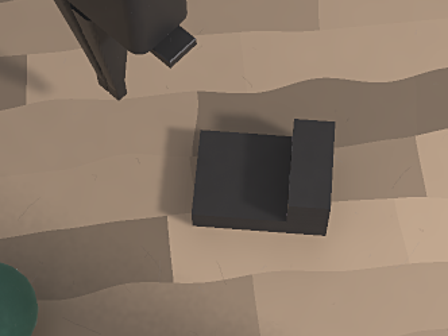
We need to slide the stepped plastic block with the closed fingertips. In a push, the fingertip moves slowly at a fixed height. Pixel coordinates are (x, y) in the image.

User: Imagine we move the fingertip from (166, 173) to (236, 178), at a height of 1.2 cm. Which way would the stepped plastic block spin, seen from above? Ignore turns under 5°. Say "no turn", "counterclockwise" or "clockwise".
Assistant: no turn

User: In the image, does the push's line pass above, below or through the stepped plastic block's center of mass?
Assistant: Through it

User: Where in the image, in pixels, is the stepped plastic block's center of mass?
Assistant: (275, 179)
